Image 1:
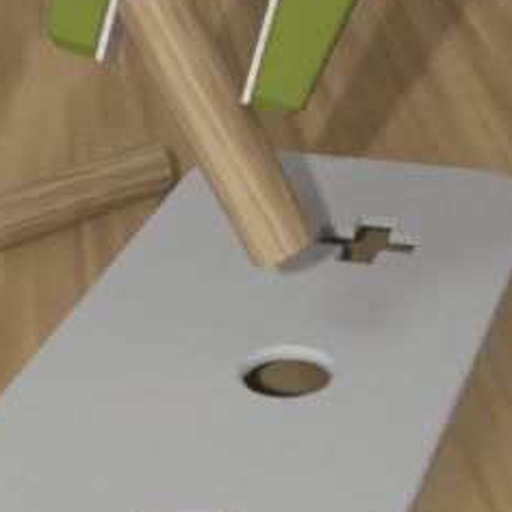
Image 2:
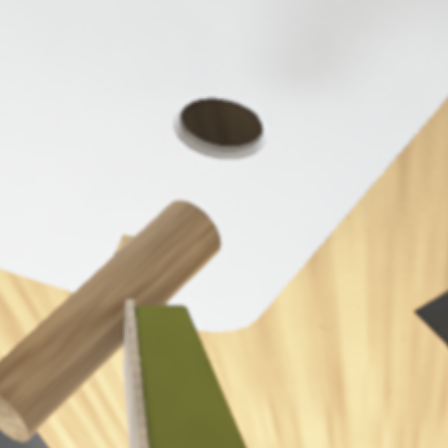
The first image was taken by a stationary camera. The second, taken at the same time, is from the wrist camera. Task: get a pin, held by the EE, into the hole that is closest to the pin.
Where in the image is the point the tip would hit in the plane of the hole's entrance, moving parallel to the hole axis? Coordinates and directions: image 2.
[221, 122]
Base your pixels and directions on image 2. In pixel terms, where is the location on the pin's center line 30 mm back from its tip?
[24, 389]
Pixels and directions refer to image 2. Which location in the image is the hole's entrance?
[219, 130]
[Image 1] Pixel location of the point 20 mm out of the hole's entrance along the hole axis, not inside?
[281, 223]
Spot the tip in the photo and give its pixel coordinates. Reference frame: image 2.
[193, 229]
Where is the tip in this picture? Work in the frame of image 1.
[284, 249]
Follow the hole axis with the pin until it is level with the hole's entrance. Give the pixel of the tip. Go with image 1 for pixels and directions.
[288, 364]
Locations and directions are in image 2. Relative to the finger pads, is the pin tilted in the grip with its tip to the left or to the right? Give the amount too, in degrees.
Right, 42.8°
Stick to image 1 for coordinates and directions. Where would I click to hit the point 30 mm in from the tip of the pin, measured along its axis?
[161, 17]
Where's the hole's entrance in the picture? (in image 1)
[287, 370]
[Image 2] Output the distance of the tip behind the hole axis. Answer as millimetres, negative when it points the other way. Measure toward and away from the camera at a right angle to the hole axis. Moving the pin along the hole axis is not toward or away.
-1.6
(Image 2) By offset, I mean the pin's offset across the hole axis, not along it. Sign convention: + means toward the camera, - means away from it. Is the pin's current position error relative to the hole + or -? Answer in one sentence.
The error is +.
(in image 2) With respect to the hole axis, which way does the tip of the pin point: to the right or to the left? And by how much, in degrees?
Right, 26.9°
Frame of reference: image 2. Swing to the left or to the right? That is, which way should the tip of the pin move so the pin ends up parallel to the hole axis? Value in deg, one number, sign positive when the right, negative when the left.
-26.9
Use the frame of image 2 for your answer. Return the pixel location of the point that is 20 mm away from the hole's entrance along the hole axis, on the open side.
[184, 265]
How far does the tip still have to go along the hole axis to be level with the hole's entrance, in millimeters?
15.8 mm
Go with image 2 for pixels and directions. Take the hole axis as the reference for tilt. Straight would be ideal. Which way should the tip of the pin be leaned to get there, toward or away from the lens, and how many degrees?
Toward the lens, 6.8°
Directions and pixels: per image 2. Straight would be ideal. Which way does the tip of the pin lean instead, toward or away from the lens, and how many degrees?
Away from the lens, 6.8°
